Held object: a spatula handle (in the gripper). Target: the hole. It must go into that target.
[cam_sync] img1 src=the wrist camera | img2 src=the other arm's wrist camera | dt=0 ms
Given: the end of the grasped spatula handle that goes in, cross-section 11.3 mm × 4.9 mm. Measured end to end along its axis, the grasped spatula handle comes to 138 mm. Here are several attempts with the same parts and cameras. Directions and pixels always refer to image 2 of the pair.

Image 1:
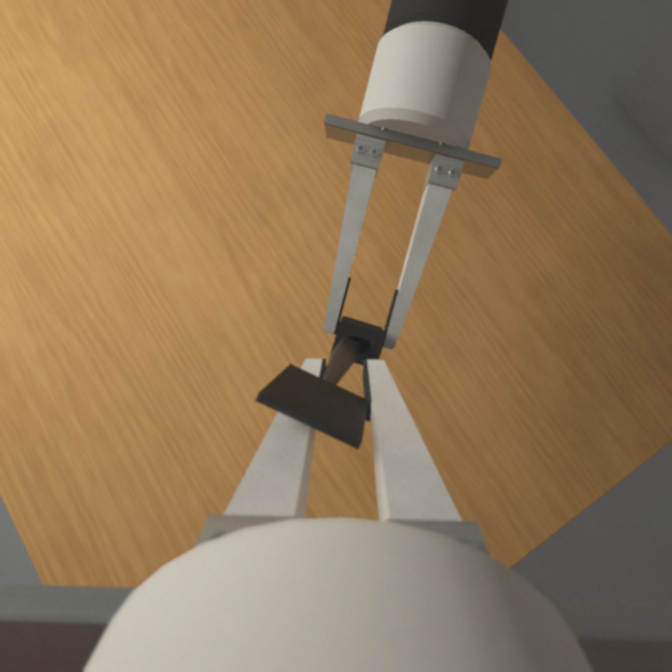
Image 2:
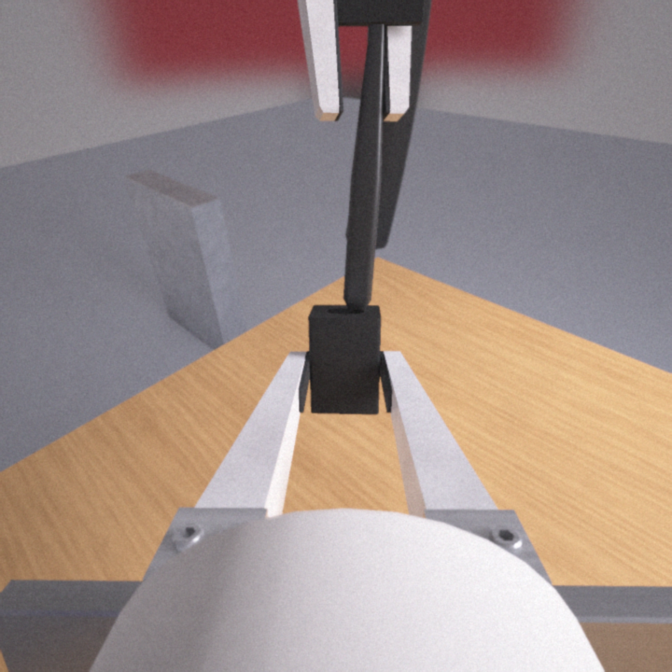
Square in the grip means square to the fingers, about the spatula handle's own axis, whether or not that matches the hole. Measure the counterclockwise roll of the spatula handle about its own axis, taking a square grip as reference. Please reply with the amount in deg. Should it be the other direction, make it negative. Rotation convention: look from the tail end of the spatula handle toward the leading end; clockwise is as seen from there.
-23.2
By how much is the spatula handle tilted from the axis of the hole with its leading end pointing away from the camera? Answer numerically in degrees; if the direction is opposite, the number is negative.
-2.1
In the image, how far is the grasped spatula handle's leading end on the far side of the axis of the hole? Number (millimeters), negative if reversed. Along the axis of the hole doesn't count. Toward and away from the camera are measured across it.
-0.3
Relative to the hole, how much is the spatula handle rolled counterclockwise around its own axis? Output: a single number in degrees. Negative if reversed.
-7.3
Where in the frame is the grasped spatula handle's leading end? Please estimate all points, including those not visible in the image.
(356, 309)

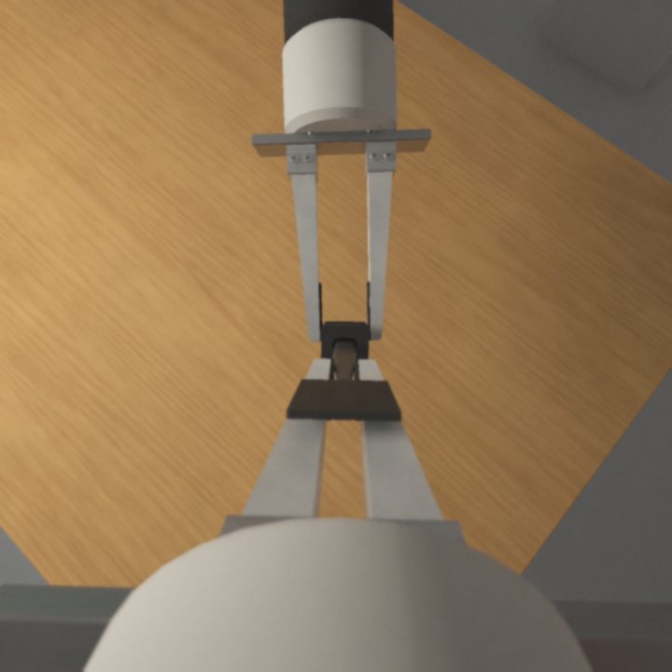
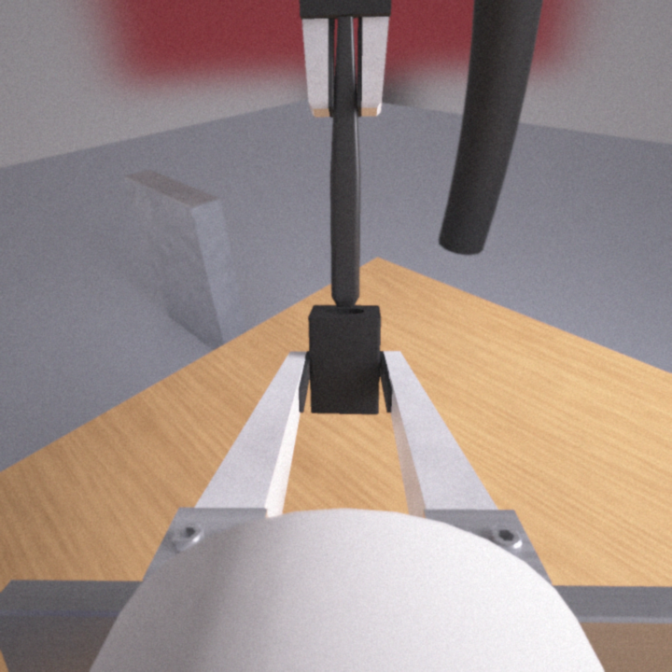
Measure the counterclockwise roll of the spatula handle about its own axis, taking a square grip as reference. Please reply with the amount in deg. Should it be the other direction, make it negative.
0.0
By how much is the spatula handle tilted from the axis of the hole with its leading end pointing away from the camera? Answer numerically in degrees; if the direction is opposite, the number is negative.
0.0
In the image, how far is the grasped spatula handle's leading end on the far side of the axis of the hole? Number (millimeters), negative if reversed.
0.0
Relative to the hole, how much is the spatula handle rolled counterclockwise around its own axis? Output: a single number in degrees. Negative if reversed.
0.0
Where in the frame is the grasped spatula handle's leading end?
(345, 306)

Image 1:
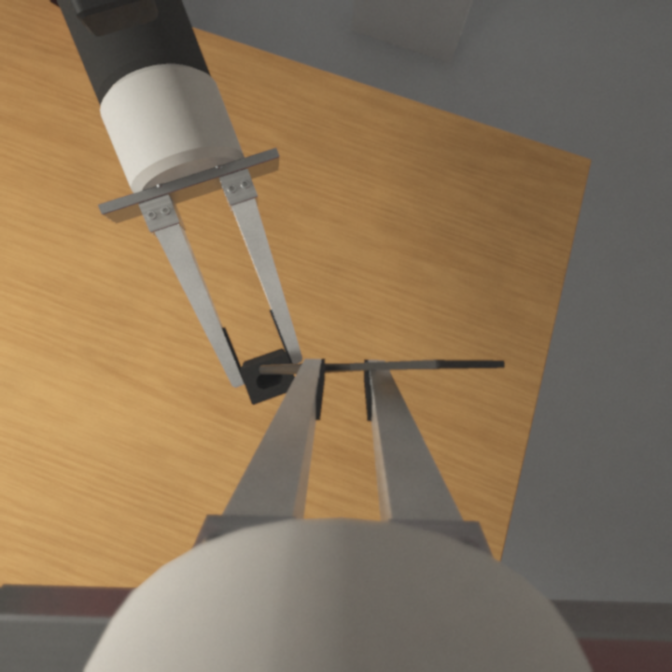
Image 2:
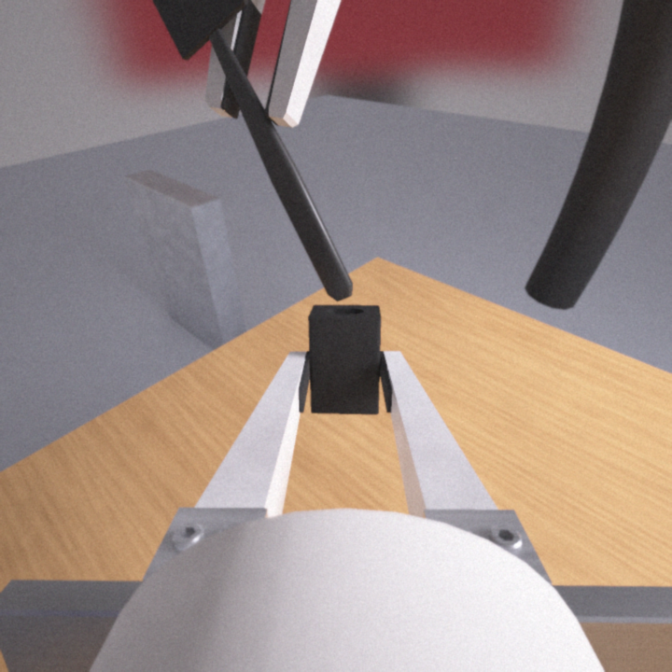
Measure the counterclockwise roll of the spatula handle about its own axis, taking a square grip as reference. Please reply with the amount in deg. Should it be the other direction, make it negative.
2.1
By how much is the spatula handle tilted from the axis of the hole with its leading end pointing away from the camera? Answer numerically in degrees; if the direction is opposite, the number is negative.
-2.2
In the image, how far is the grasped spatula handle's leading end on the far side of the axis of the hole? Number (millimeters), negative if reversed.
-6.8
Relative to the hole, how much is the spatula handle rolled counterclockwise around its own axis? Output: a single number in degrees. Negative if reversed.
-21.0
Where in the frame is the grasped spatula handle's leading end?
(344, 298)

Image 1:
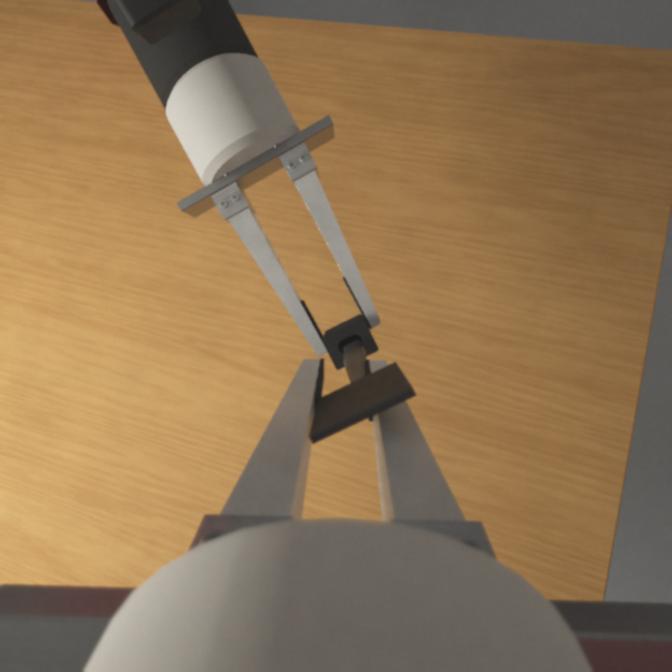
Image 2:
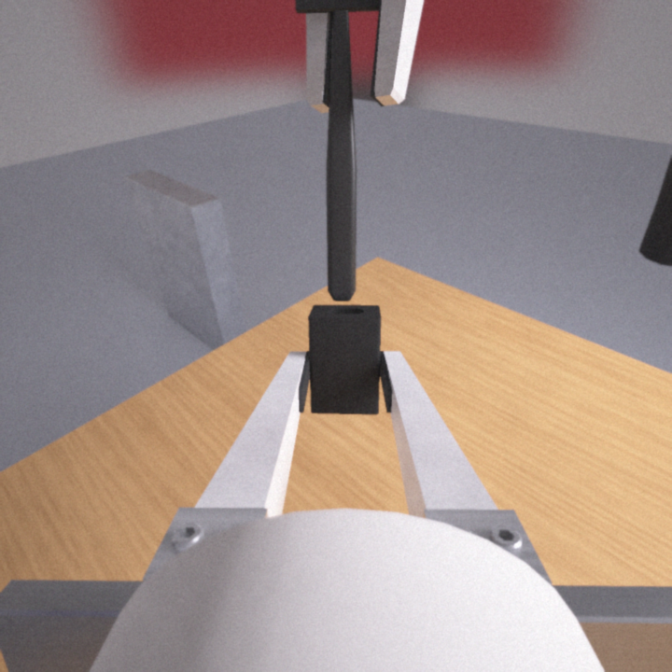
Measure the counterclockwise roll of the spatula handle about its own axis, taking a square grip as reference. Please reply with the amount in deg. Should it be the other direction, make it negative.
27.1
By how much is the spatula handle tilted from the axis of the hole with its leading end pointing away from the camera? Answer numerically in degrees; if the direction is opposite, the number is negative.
0.0
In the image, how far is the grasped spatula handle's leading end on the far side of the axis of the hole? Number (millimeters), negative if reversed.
1.0
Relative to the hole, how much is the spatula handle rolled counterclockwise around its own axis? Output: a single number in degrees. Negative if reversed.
0.0
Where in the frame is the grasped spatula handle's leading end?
(341, 300)

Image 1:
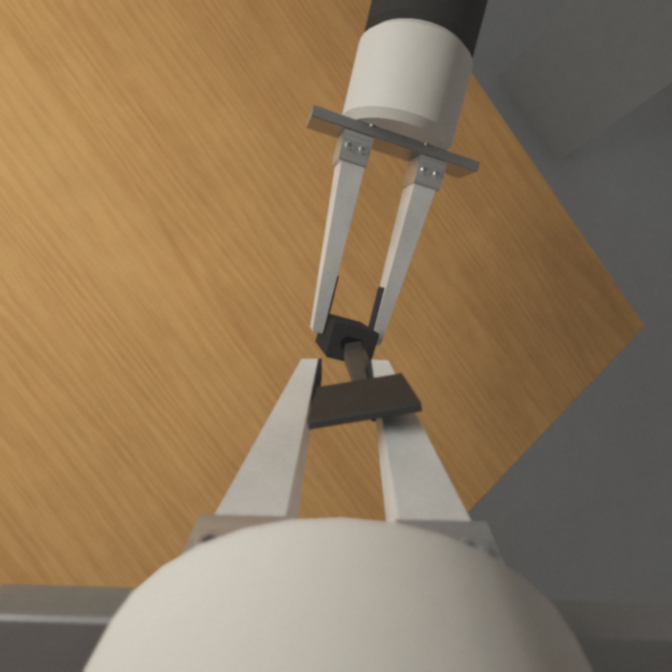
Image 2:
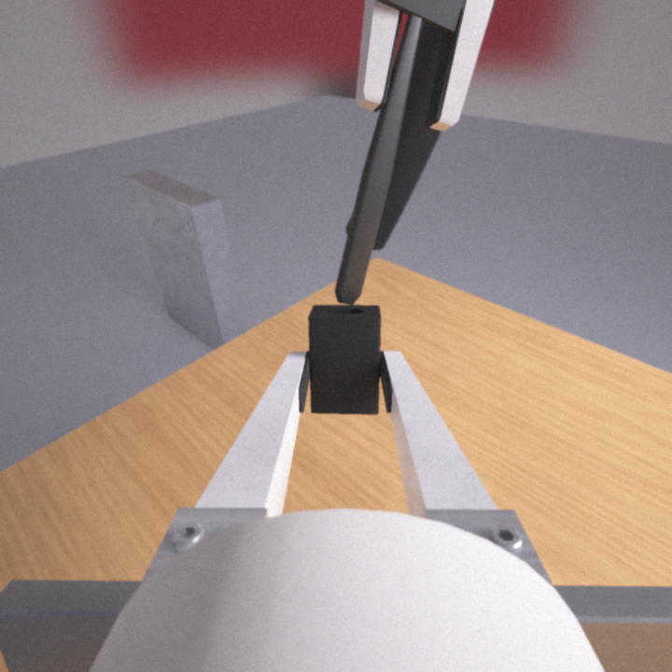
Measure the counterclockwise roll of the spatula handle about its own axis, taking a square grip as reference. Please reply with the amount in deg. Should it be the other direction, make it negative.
10.7
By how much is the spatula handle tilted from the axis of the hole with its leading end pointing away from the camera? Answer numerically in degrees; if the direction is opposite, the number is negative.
1.6
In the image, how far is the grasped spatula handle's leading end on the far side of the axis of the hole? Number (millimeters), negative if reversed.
-0.4
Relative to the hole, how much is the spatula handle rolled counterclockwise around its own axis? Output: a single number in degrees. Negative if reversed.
26.0
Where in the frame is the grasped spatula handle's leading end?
(345, 302)
